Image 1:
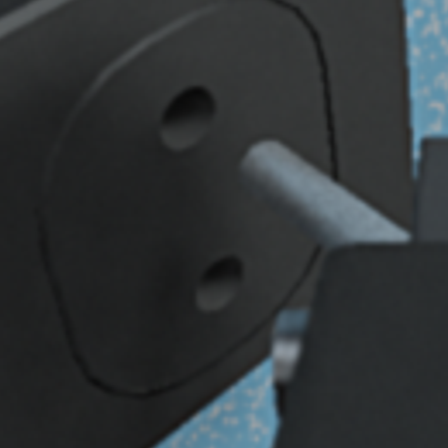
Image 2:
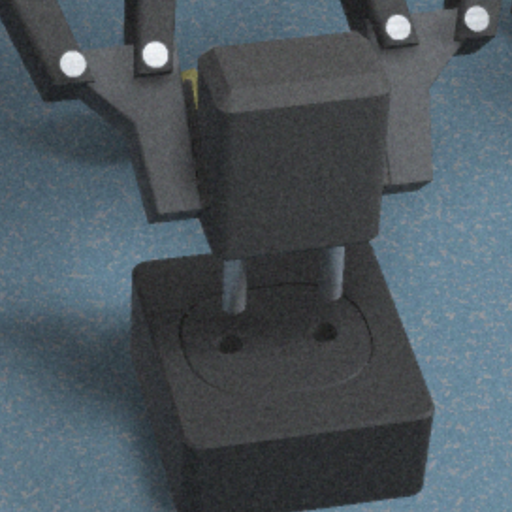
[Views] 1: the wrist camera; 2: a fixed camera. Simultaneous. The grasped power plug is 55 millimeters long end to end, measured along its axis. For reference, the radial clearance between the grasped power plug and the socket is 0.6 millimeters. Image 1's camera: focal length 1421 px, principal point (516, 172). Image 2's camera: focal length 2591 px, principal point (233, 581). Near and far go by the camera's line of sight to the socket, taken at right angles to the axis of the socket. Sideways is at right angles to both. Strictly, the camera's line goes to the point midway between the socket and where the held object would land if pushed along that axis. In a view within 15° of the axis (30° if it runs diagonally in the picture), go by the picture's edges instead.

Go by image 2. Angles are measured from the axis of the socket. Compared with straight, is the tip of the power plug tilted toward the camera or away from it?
The tip is tilted 4° toward the camera.
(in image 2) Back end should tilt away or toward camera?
toward
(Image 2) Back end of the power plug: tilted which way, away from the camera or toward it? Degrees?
Away from the camera, 4°
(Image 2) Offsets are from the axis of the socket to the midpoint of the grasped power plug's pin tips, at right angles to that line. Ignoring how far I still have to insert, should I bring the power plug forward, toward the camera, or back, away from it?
I should bring it forward.
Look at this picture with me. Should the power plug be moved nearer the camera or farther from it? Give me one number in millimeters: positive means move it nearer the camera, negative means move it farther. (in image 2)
+0.7 mm
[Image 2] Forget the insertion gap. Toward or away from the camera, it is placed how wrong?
Too far away from the camera
